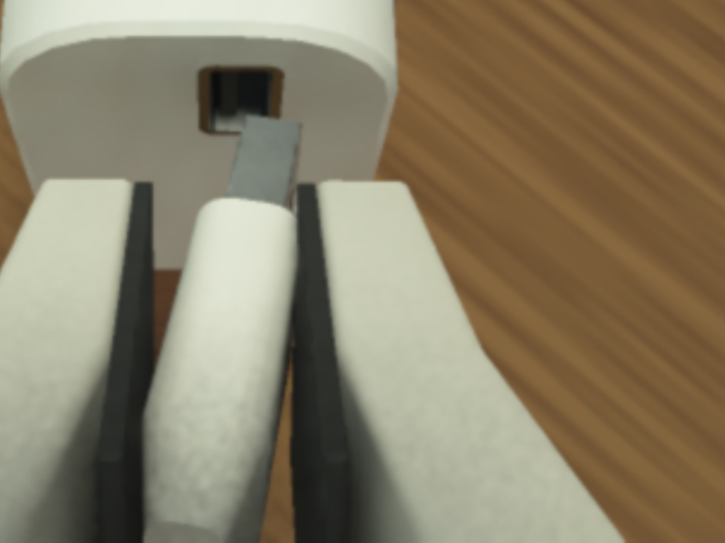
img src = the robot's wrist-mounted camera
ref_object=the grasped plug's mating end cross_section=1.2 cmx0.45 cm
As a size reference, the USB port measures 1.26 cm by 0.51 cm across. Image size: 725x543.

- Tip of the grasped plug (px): (269, 176)
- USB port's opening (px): (239, 102)
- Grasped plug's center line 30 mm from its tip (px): (202, 483)
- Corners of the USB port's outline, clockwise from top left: (208, 70), (272, 70), (268, 131), (209, 130)
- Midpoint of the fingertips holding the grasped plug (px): (223, 323)
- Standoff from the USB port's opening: 8 mm
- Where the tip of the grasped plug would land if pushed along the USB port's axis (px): (268, 87)
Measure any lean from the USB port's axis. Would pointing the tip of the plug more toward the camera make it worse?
No
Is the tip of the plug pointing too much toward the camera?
No
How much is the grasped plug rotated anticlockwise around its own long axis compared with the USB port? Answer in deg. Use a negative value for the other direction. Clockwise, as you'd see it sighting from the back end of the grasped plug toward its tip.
0
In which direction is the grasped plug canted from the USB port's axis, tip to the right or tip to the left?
Right
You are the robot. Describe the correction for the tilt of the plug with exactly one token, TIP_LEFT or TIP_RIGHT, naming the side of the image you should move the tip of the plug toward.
TIP_LEFT
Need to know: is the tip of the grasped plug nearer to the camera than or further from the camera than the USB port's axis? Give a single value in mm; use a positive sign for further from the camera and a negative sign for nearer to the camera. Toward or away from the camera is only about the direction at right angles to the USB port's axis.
-3
